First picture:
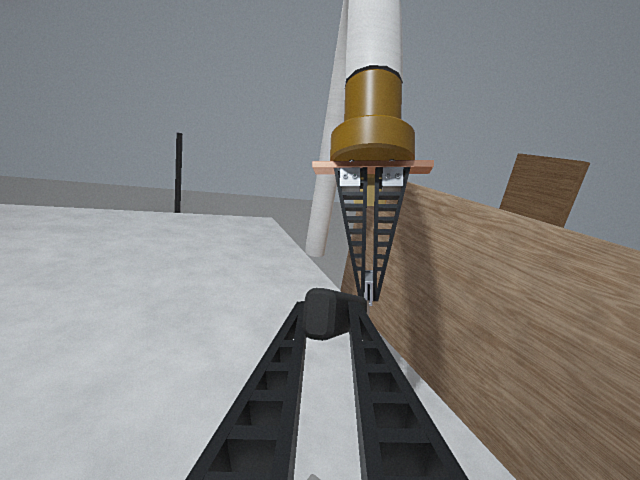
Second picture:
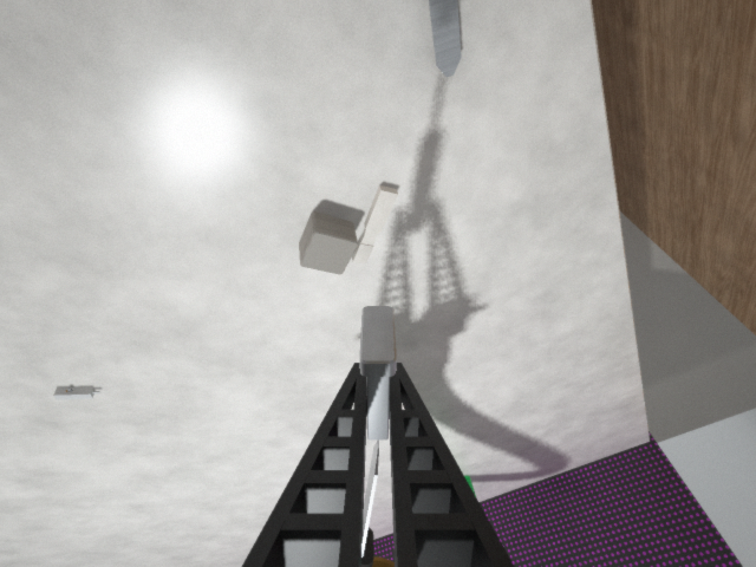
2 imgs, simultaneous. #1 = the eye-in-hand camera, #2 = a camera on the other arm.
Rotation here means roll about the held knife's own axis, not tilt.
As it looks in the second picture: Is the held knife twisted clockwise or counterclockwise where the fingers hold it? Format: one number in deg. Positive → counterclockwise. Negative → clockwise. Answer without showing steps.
4

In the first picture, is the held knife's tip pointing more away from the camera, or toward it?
Away
